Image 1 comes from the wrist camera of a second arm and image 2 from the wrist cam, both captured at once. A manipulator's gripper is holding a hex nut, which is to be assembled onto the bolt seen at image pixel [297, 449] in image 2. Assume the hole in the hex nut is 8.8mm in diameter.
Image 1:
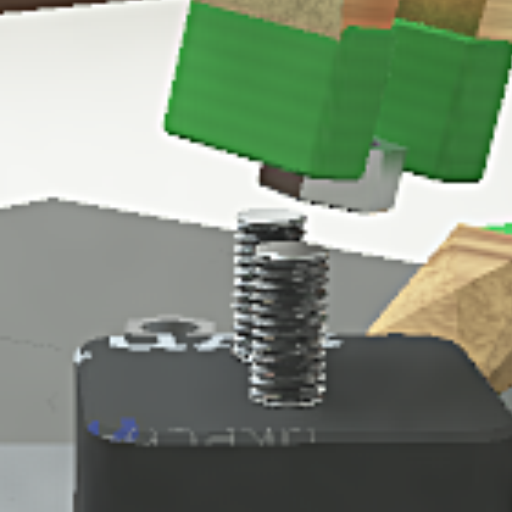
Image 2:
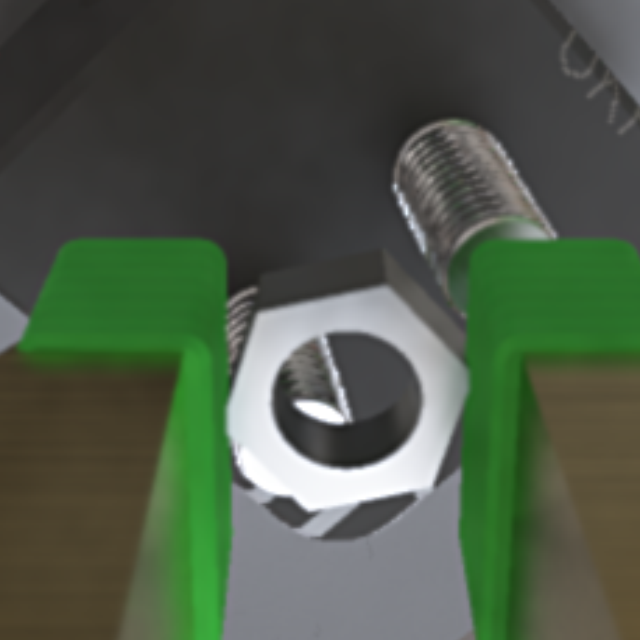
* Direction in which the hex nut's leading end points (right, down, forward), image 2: [0.00, -0.41, 0.91]
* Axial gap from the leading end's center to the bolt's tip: 0.33 cm
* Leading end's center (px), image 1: (324,198)
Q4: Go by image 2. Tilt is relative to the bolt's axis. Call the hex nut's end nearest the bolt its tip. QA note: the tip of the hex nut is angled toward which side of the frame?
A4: Right
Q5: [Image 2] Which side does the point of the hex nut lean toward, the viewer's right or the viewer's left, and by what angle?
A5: The viewer's right, 7°
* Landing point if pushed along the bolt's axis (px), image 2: (336,330)
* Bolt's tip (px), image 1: (271,214)
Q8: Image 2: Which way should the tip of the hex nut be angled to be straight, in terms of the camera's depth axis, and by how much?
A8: Toward the camera, 10°
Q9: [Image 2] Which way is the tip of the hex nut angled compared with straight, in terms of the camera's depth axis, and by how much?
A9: Away from the camera, 10°
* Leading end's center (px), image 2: (345,356)
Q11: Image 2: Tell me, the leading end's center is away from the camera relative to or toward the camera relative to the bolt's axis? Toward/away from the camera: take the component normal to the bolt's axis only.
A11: Toward
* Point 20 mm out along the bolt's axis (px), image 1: (276,30)
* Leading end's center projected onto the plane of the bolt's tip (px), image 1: (323,228)
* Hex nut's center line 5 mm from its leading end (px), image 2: (346,389)
